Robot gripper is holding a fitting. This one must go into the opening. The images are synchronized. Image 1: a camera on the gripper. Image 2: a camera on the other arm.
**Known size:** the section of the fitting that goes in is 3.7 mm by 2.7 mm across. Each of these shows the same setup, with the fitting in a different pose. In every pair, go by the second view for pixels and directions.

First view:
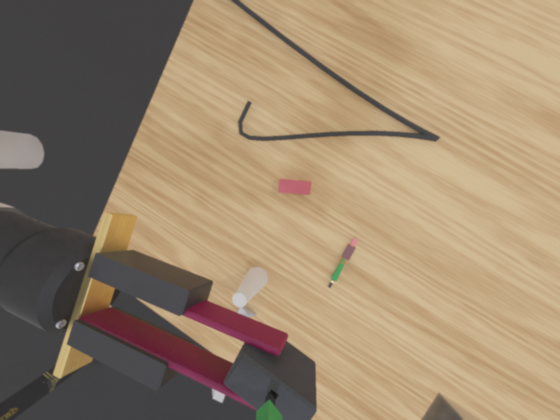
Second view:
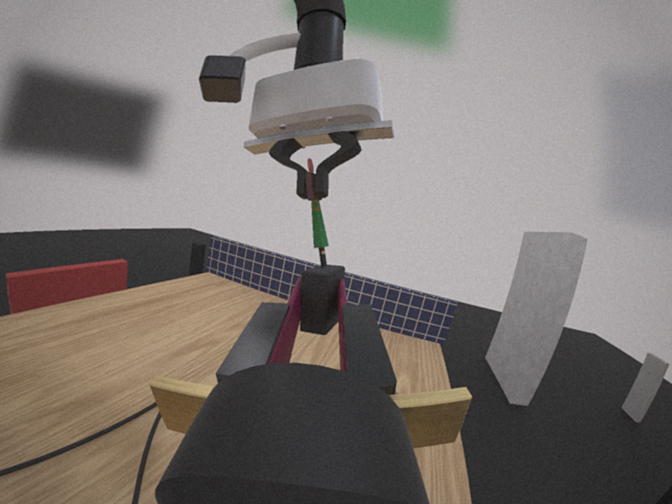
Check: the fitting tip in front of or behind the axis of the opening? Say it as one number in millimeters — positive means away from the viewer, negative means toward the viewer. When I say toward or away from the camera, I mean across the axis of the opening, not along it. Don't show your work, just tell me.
-1

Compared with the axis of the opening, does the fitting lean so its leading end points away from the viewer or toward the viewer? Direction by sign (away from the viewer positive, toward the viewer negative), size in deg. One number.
-4.2

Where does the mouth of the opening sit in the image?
(322, 267)

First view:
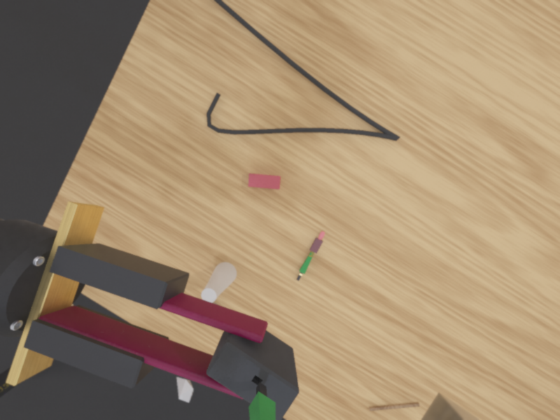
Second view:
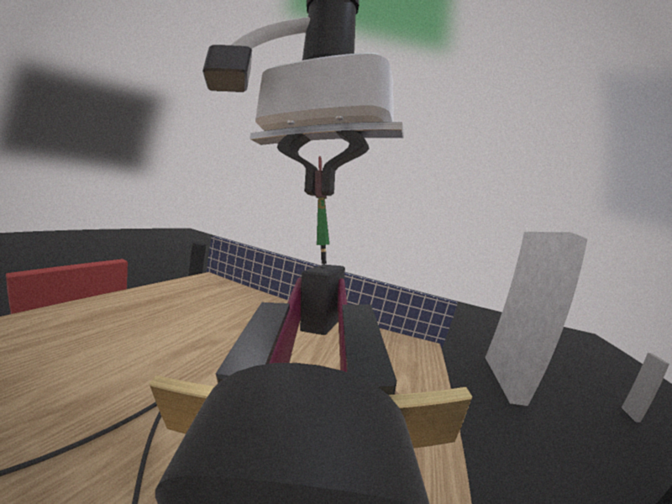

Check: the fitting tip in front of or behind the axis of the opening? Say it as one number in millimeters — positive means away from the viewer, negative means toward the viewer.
2

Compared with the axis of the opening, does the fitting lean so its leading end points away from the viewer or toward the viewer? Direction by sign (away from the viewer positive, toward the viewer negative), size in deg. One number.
-2.9

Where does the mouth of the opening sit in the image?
(322, 267)

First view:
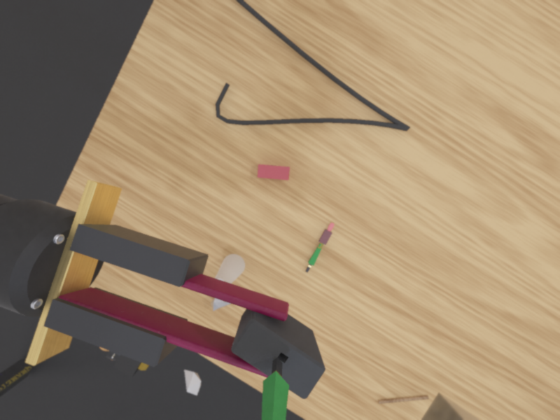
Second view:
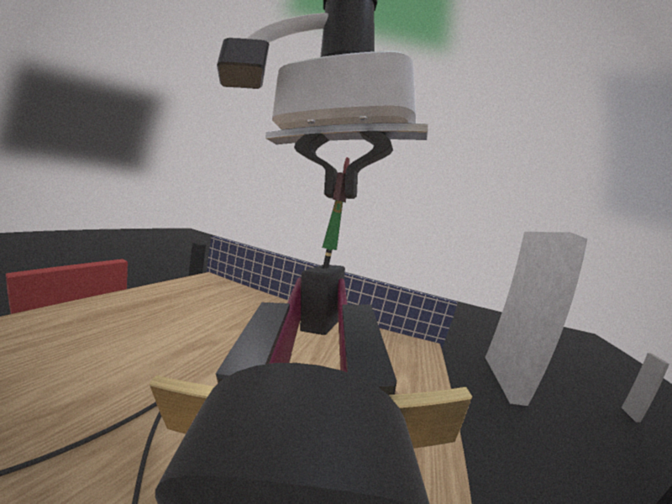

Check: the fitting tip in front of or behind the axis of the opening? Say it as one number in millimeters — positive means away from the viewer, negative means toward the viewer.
-2

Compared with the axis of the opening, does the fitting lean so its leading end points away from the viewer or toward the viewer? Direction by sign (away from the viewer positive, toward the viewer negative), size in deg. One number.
1.4

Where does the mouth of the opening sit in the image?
(322, 267)

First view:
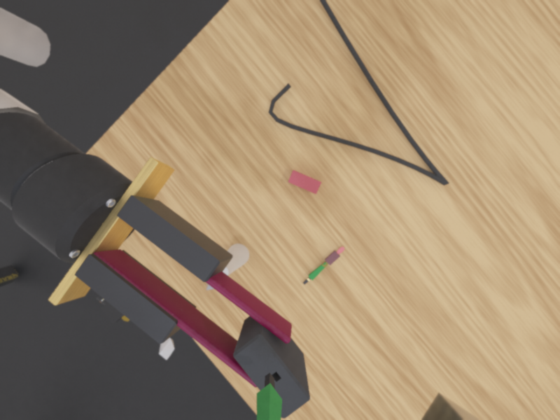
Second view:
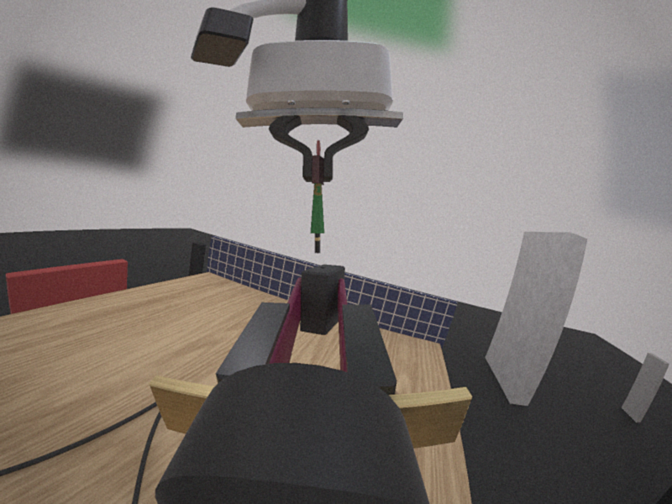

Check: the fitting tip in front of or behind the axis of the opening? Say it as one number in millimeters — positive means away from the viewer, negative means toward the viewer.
-6

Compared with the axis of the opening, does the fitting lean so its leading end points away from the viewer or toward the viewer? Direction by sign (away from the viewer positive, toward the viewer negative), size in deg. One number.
-0.3

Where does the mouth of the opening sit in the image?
(322, 267)

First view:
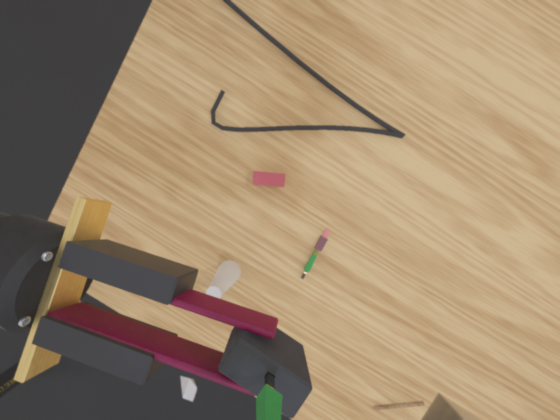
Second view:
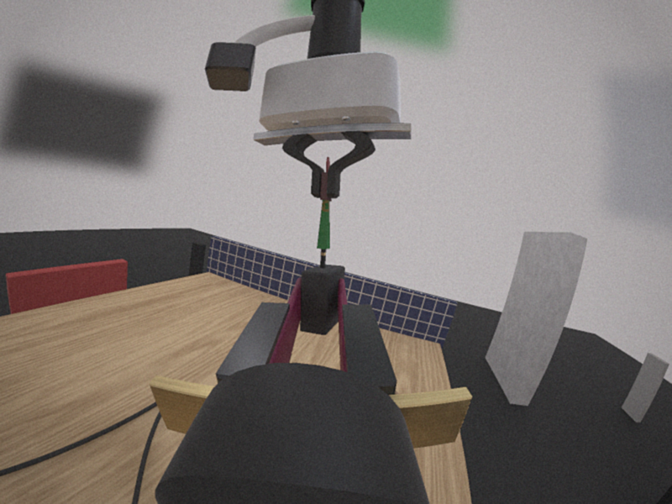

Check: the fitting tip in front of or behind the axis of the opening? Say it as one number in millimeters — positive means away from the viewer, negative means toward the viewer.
0

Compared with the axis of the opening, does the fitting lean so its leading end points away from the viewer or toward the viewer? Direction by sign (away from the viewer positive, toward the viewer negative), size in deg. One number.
0.0

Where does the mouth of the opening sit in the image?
(322, 267)

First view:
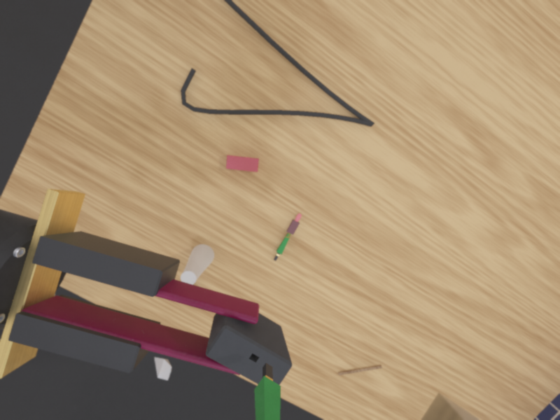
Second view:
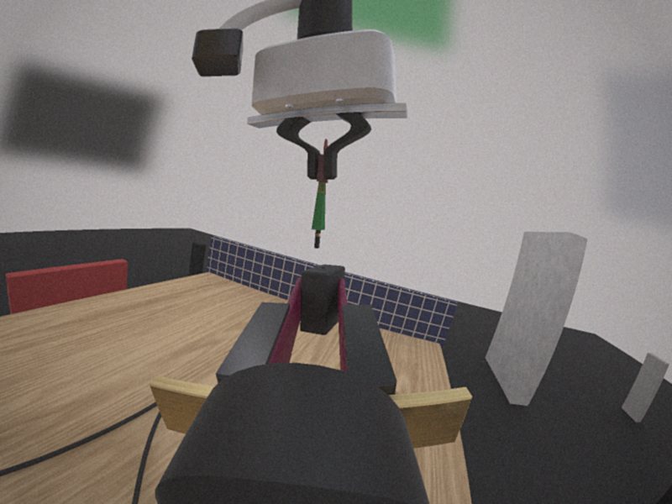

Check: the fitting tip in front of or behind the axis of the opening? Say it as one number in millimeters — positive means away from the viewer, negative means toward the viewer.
5

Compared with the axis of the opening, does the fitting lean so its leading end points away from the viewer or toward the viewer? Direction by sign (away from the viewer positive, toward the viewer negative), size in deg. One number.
4.8

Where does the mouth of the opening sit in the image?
(322, 267)
